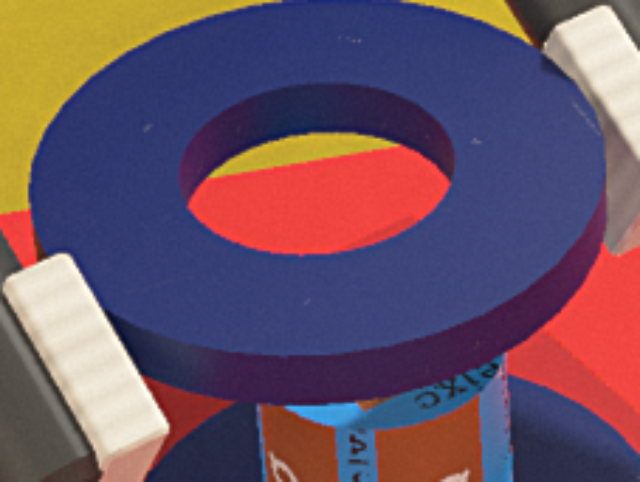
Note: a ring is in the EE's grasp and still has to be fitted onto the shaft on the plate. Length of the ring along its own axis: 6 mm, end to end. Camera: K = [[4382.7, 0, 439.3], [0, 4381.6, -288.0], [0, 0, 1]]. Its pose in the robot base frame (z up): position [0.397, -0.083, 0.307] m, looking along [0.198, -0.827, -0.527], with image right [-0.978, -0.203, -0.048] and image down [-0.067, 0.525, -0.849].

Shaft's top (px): (378, 345)
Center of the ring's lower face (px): (321, 217)
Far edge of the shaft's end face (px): (372, 265)
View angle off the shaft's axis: 50°
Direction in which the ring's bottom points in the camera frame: [0.05, 0.85, 0.53]
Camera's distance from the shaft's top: 44.5 cm
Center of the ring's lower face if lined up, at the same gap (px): (372, 249)
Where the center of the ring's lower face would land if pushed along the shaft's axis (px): (328, 313)
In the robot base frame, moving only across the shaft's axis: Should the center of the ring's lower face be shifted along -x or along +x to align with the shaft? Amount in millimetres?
-x, 6.1 mm
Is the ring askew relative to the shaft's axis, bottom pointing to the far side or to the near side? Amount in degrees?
0°
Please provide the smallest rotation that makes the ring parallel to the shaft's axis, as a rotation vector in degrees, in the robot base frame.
[0, 0, 0]
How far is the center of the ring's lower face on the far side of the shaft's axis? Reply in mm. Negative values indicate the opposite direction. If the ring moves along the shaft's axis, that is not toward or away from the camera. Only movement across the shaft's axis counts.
5.7
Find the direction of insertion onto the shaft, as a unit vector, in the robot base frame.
[0.00, 0.00, -1.00]
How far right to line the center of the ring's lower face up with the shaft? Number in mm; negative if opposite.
4.8
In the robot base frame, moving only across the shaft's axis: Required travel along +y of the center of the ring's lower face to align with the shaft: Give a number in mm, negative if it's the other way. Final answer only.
4.2
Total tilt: 0°
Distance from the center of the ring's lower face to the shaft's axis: 7.4 mm
